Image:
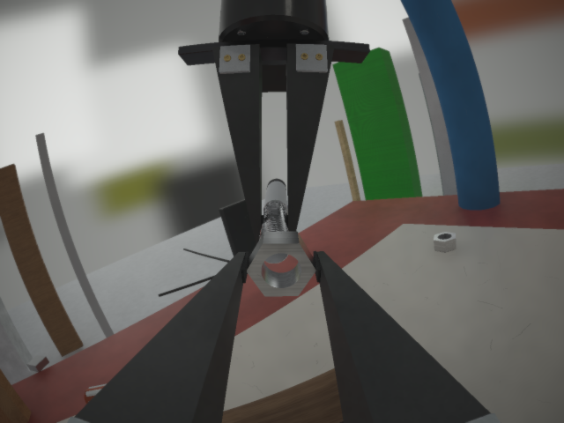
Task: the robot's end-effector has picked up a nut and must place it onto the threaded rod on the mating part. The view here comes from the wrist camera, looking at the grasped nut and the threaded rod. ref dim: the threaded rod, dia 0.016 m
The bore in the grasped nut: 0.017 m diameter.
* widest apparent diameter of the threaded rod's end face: 30 px
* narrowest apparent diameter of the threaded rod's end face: 27 px
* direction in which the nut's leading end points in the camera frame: [-0.01, -0.30, 0.95]
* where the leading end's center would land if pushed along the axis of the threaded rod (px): [281, 250]
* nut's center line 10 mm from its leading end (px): [281, 267]
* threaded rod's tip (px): [273, 250]
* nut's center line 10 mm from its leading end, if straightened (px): [281, 267]
